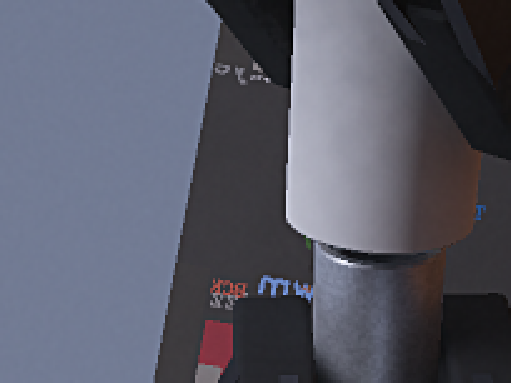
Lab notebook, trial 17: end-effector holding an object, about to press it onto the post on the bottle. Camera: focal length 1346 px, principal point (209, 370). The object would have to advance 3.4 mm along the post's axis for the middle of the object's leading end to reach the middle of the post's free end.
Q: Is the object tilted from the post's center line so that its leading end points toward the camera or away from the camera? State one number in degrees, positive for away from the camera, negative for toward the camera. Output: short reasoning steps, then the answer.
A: Leading end at (378, 219)
10 mm back along its center line: (386, 125)
If it were straight, that would be at (382, 126)
The difference has a component of 0.9 px away from the camera
At about 3.27 px/mm, that's 0.9 / 3.27 = 0.3 mm
Its rear end leans asin(0.3 / 10) = 2° that way, so its leading end points toward the camera
Final answer: -2
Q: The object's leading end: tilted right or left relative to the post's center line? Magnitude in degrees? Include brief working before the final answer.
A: Leading end at (378, 219)
10 mm back along its center line: (386, 125)
If it were straight, that would be at (382, 126)
The difference has a component of 3.7 px right
At about 10.11 px/mm, that's 3.7 / 10.11 = 0.4 mm
Its rear end leans asin(0.4 / 10) = 2° that way, so its leading end points left
Final answer: left, 2°
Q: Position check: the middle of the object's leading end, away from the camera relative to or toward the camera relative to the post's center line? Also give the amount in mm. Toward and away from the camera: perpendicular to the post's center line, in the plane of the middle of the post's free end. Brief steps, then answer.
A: Leading end at (378, 219), post at (380, 240)
Gap along the axis ≈ 3.4 mm
Pushed straight on, it lands at (377, 249)
Its miss has a component of 9.6 px toward the camera
Scale that way ≈ 3.82 px/mm
Offset = 9.6 / 3.82 = 2.5 mm
Final answer: toward, 2.5 mm
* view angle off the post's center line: 67°
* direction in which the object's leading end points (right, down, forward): [-0.02, 0.89, 0.46]
